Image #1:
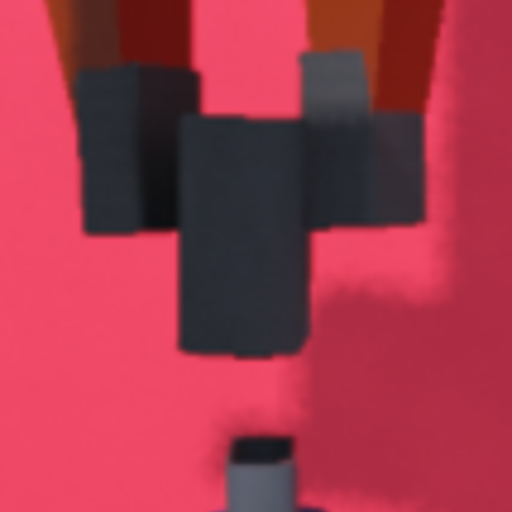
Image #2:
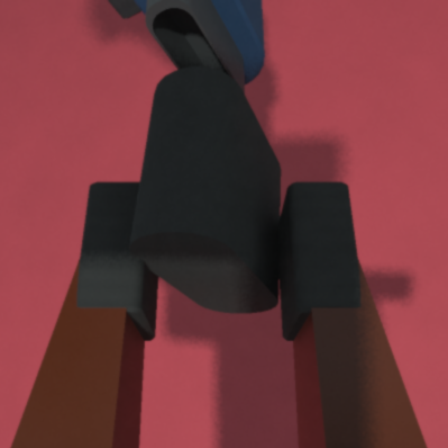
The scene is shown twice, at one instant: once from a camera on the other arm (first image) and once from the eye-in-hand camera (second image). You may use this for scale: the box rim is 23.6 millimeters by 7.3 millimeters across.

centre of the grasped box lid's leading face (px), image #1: [246, 343]
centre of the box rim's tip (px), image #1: [262, 449]
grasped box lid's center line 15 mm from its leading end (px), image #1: [249, 204]
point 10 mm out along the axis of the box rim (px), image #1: [258, 354]
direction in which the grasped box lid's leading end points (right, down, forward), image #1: [-0.03, 0.99, 0.10]
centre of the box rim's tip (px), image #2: [199, 64]
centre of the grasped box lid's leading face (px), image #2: [223, 137]
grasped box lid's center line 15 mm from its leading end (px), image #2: [217, 221]
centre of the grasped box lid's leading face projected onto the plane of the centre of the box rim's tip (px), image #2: [223, 85]
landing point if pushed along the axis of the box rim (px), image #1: [250, 442]
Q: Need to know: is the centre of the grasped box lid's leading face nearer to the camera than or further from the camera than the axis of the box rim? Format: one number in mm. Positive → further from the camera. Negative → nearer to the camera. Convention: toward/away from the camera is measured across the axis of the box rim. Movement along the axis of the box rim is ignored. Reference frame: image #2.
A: 4.2
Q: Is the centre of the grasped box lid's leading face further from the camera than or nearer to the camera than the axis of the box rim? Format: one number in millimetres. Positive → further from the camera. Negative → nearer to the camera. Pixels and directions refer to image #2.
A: 4.2
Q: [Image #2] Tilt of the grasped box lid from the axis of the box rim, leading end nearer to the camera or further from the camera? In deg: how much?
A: 1° nearer
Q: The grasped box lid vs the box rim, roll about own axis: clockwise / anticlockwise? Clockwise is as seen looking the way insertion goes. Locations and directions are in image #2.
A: clockwise
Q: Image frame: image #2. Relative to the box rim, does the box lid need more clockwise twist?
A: No.
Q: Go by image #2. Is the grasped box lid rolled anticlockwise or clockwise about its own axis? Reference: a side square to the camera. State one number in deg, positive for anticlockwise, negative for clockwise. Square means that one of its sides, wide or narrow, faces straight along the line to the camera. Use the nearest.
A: 26
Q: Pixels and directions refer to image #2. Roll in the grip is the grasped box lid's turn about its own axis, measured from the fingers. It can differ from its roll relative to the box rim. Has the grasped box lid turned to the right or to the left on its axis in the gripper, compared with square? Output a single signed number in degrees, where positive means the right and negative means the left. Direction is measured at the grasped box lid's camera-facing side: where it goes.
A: -24
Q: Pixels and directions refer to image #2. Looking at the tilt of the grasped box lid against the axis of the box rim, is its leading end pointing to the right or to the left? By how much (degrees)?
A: 4° right
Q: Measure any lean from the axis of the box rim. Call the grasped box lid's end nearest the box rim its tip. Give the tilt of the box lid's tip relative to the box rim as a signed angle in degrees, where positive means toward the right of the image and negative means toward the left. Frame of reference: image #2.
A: +4°
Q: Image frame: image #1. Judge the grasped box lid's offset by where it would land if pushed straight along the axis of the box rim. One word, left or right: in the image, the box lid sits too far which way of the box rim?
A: left
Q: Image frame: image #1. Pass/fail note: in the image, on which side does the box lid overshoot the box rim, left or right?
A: Left
